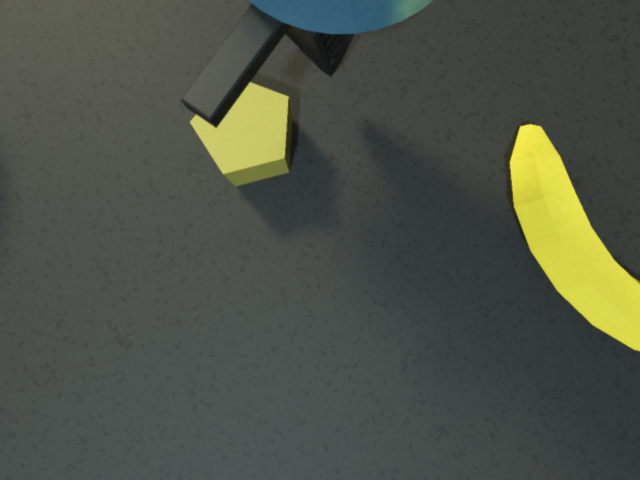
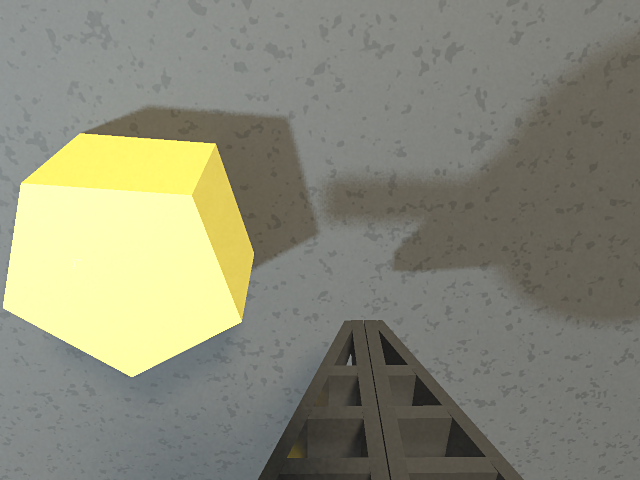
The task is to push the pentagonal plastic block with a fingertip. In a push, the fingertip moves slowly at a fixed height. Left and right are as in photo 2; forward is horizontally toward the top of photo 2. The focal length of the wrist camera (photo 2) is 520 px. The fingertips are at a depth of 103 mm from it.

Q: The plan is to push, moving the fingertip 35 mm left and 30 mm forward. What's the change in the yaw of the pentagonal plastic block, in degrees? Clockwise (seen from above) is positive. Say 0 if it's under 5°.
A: -27
